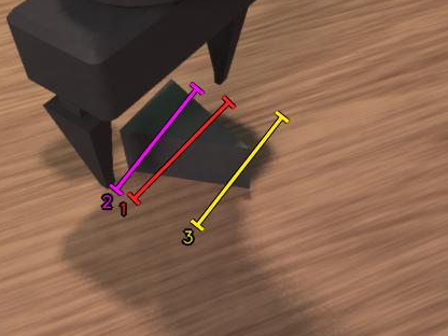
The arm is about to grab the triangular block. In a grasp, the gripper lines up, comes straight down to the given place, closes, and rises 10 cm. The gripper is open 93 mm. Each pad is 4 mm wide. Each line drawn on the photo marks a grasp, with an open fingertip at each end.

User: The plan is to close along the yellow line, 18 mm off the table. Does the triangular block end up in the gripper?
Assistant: Yes
